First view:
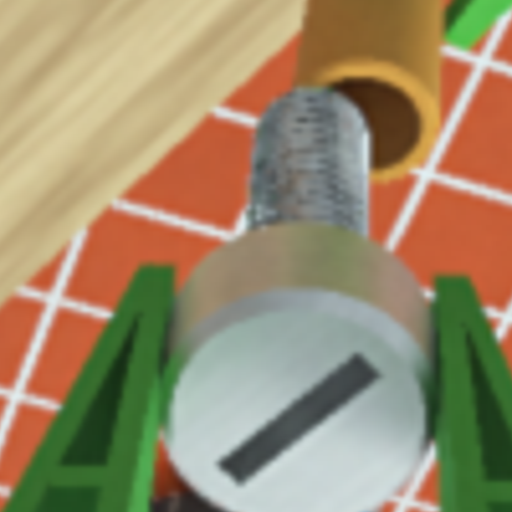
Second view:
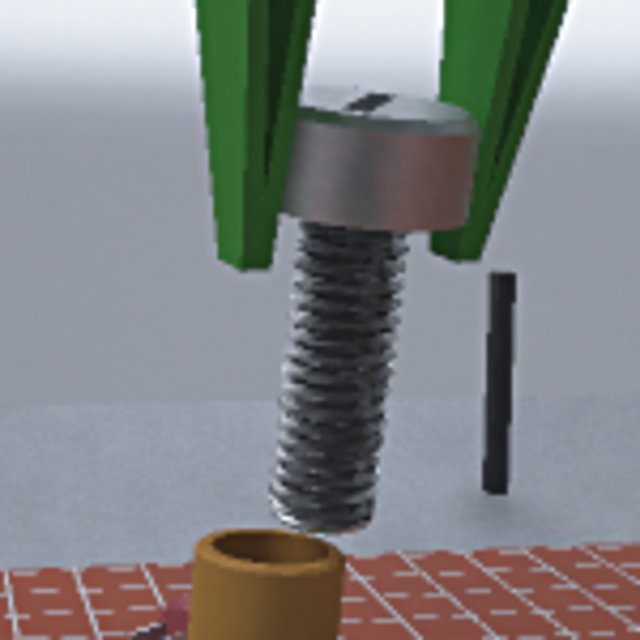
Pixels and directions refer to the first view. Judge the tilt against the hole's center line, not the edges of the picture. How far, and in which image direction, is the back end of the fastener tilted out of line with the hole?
3° to the right
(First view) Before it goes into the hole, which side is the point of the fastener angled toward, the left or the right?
It's angled toward the left.
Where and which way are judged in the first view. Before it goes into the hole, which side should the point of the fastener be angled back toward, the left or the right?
It should be angled back toward the right.
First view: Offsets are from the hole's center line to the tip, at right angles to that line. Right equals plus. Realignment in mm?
4.4 mm
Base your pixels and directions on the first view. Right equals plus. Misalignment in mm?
-4.4 mm
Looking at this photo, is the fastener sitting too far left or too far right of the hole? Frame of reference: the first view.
It's sitting too far left.
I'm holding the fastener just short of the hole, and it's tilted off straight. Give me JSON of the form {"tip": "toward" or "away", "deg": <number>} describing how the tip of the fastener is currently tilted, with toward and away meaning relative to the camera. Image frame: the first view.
{"tip": "away", "deg": 8}
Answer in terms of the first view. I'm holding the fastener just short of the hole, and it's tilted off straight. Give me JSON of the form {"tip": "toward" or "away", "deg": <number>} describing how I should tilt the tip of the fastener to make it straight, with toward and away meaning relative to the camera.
{"tip": "toward", "deg": 8}
